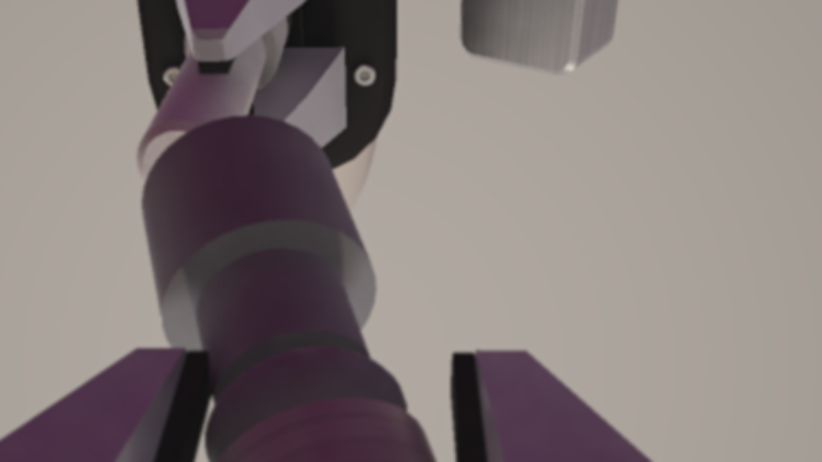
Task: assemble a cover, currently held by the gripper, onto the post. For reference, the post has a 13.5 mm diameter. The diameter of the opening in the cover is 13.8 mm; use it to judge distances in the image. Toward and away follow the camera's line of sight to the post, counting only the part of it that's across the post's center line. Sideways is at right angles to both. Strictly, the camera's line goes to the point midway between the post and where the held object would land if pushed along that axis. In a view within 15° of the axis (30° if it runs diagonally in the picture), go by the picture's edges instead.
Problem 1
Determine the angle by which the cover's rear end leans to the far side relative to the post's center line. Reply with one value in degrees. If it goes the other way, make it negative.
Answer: +4
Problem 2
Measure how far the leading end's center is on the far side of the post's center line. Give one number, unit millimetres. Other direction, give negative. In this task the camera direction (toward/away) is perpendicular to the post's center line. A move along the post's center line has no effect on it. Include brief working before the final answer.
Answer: Leading end at (239, 199), post at (180, 167)
Gap along the axis ≈ 25.5 mm
Pushed straight on, it lands at (262, 121)
Its miss has a component of 73.7 px to the near side
Scale that way ≈ 6.39 px/mm
Offset = 73.7 / 6.39 = 11.5 mm
Answer: -11.5
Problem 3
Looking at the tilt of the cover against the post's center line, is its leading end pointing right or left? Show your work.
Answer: Leading end at (239, 199)
30 mm back along its center line: (292, 377)
If it were straight, that would be at (198, 336)
The difference has a component of 104.8 px right
At about 10.24 px/mm, that's 104.8 / 10.24 = 10.2 mm
Its rear end leans asin(10.2 / 30) = 20° that way, so its leading end points left
Answer: Left
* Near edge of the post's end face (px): (192, 134)
